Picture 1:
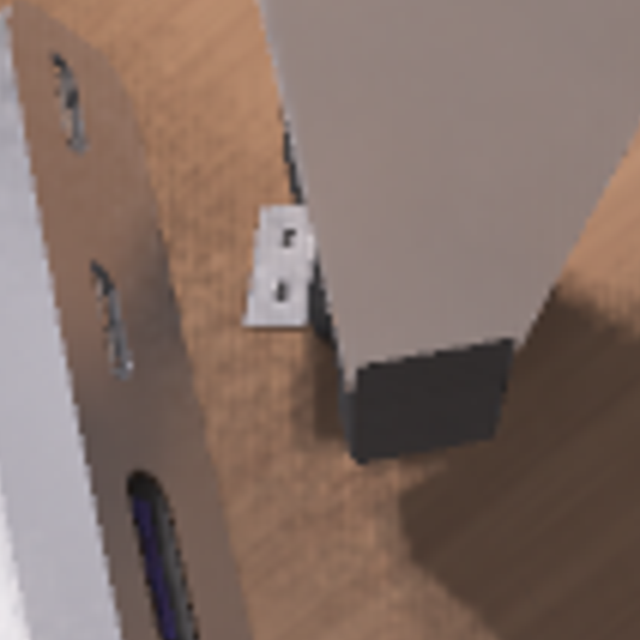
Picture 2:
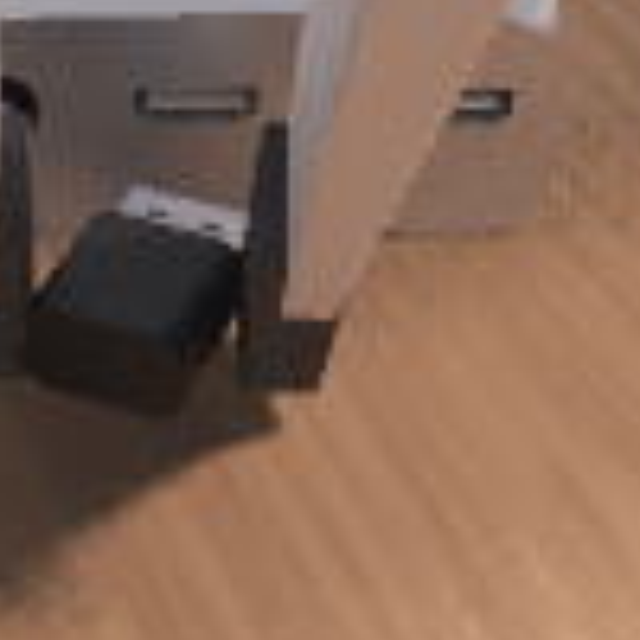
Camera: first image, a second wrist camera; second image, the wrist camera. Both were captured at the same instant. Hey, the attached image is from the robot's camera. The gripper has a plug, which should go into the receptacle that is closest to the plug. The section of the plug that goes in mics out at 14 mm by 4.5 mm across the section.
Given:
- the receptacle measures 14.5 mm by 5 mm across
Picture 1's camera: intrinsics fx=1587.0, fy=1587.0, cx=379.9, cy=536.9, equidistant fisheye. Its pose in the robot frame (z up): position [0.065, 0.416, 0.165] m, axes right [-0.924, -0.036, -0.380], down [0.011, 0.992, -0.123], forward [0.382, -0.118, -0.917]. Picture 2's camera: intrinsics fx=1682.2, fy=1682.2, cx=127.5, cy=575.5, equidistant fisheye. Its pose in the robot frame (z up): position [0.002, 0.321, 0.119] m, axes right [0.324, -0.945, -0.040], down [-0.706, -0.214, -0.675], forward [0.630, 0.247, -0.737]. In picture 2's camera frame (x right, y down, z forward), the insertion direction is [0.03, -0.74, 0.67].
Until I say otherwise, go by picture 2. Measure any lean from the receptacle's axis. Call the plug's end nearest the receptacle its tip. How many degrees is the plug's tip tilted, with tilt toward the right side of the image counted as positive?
20°
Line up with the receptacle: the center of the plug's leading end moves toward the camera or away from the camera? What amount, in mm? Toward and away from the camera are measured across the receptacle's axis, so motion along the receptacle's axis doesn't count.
toward, 3.2 mm
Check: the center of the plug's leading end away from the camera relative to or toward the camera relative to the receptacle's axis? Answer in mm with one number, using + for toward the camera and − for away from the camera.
-3.2
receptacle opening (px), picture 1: [112, 321]
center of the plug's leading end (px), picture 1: [260, 272]
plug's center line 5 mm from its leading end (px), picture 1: [300, 270]
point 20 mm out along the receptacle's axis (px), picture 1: [264, 257]
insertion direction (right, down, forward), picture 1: [-0.89, 0.30, 0.33]
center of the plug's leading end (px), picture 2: [196, 217]
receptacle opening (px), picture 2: [196, 106]
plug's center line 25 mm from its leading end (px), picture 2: [107, 350]
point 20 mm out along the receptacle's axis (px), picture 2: [196, 204]
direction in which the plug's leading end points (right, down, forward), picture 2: [0.37, -0.67, 0.65]
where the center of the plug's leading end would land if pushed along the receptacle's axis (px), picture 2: [196, 129]
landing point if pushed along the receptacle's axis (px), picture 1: [127, 329]
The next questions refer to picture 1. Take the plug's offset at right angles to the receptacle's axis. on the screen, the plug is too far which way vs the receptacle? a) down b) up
a
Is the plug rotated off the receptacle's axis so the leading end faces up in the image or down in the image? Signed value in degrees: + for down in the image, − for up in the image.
-17
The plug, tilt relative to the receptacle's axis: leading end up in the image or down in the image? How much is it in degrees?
up, 17°
